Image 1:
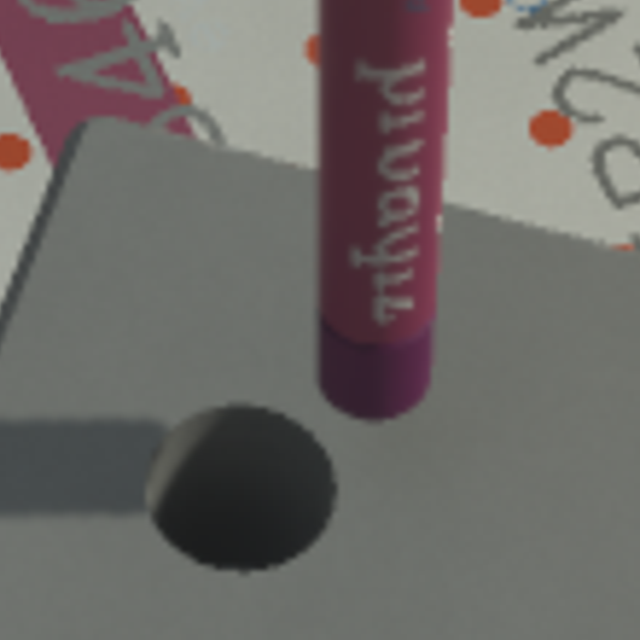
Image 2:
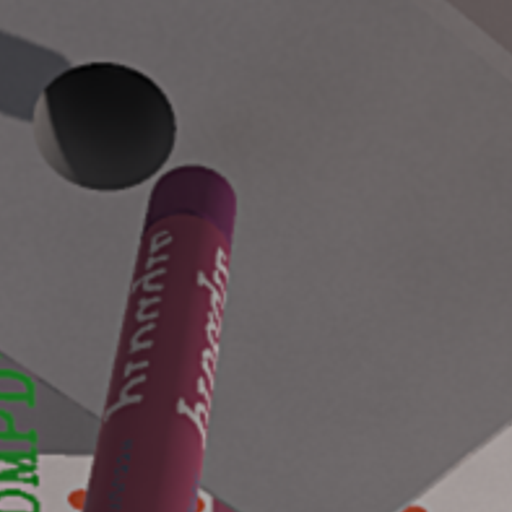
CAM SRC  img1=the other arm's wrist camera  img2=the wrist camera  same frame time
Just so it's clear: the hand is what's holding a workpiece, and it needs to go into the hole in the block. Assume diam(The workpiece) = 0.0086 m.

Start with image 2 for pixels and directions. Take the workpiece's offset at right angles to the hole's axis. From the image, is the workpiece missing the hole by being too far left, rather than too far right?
No
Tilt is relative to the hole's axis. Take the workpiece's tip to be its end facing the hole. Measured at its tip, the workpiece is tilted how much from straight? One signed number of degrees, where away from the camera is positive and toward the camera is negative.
+2.7°
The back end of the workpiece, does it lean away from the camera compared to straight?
No
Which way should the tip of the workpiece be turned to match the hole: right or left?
Left
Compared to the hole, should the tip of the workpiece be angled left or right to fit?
Left.
